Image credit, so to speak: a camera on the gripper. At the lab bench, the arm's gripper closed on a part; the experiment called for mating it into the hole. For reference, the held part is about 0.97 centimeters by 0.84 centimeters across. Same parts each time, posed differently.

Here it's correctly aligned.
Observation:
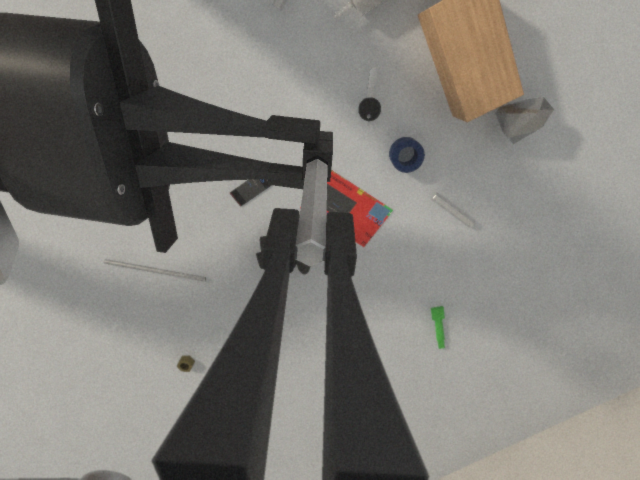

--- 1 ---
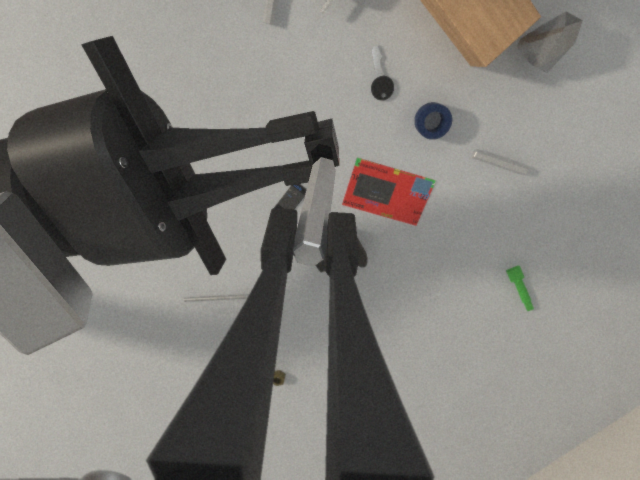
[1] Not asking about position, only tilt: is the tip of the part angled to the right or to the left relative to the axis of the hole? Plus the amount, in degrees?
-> right, 4°
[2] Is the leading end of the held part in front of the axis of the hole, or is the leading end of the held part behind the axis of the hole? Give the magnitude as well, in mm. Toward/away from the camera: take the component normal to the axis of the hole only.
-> behind, 1.8 mm
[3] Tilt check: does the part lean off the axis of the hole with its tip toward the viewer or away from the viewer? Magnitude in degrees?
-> toward, 1°
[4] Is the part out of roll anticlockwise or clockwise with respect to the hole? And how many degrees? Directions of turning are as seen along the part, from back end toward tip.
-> anticlockwise, 1°
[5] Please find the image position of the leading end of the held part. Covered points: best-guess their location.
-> [324, 167]
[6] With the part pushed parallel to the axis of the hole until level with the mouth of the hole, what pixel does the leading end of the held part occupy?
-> [324, 159]

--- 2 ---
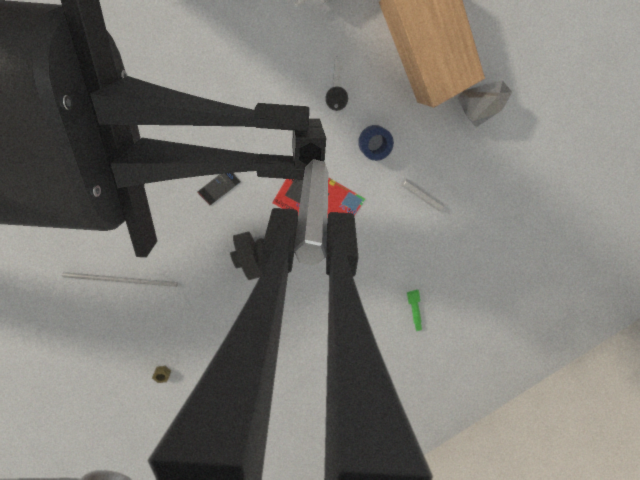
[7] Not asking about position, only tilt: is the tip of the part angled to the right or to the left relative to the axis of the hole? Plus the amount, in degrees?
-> right, 7°
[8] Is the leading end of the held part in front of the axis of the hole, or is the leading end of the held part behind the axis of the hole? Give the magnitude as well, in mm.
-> behind, 6.3 mm
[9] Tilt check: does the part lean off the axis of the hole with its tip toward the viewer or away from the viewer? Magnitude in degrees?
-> away, 2°
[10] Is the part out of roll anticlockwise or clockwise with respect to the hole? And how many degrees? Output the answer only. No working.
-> anticlockwise, 21°
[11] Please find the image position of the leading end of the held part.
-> [316, 169]
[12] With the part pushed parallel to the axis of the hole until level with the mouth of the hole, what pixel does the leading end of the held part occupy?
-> [316, 168]

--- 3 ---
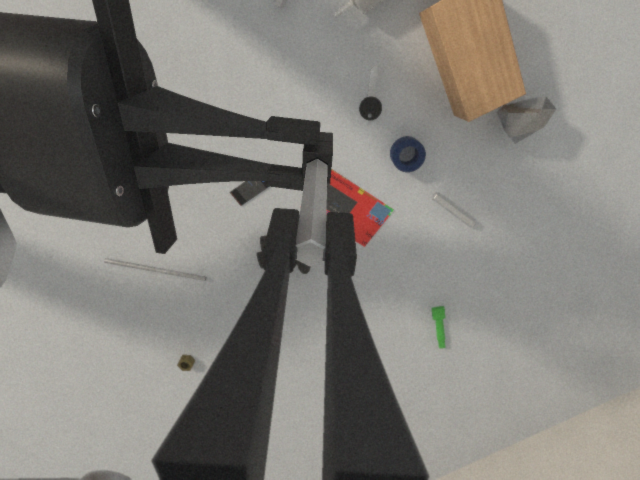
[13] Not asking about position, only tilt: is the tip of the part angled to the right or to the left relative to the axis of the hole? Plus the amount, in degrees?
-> 0°
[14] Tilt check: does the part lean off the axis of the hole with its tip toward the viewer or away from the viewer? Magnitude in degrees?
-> 0°
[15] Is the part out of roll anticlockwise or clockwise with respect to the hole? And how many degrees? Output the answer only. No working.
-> 0°
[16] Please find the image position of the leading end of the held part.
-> [316, 169]
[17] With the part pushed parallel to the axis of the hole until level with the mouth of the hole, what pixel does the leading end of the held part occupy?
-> [316, 168]

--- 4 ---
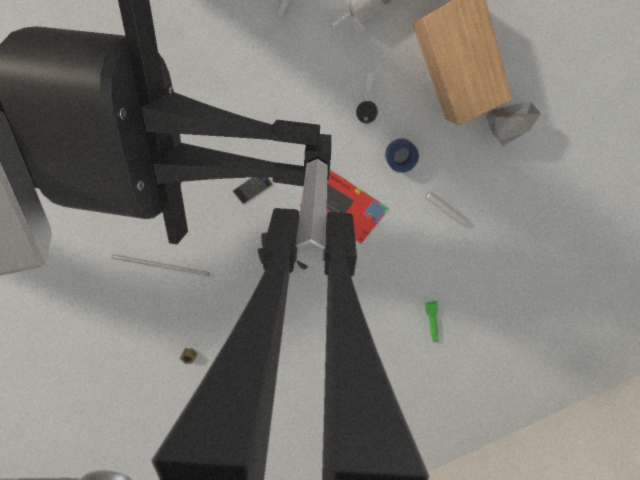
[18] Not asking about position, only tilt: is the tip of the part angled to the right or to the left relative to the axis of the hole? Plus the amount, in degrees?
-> 0°
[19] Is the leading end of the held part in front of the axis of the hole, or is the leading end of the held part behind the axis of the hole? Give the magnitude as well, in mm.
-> in front, 7.1 mm
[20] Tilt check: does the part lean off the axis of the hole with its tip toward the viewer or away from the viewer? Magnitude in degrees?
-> 0°
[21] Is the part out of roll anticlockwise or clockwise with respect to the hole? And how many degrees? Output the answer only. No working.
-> 0°
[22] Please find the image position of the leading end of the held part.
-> [316, 169]
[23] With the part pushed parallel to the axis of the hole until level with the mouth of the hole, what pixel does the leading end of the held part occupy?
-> [318, 151]

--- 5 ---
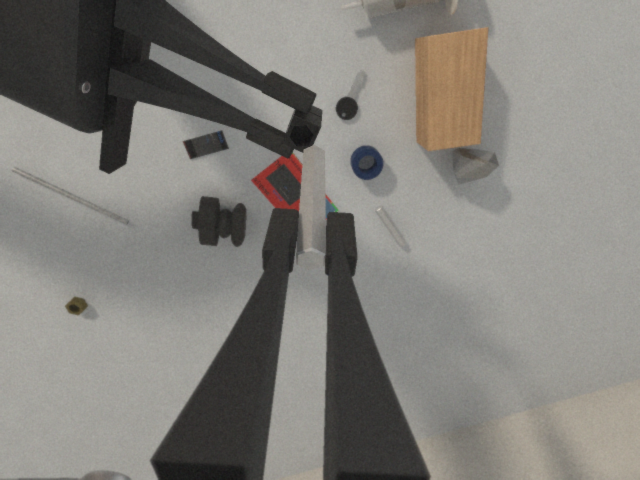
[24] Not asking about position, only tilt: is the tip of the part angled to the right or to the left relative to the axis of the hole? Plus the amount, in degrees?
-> left, 3°
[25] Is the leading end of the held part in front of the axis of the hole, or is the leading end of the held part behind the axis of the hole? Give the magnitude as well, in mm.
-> behind, 2.4 mm
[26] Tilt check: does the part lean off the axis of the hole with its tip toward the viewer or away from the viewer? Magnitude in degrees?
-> toward, 8°
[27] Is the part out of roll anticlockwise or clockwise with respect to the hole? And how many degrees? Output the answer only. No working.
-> anticlockwise, 20°
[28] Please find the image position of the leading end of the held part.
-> [313, 154]
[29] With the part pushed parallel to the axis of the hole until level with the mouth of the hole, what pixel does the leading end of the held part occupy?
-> [315, 144]

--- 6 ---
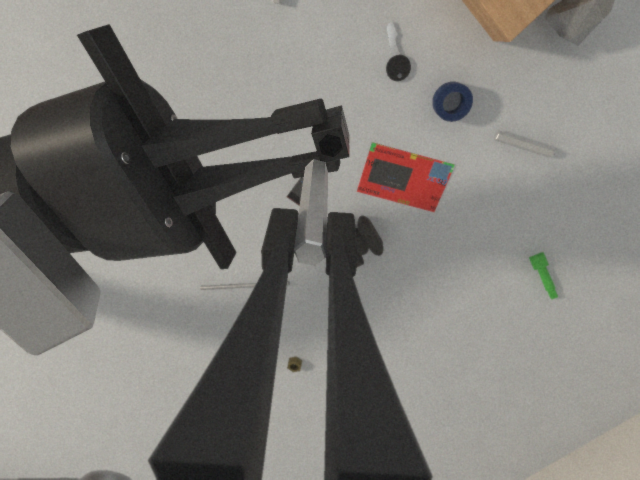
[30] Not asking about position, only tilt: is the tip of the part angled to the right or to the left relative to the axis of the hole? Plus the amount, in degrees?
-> left, 2°
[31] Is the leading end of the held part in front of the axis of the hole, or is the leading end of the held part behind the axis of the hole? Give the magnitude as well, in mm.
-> behind, 9.6 mm
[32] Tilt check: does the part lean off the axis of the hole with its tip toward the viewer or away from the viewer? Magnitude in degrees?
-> away, 3°
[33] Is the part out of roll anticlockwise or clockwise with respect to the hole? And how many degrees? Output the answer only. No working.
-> clockwise, 1°
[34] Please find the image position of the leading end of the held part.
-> [316, 169]
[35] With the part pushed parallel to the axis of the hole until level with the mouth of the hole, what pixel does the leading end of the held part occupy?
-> [317, 166]
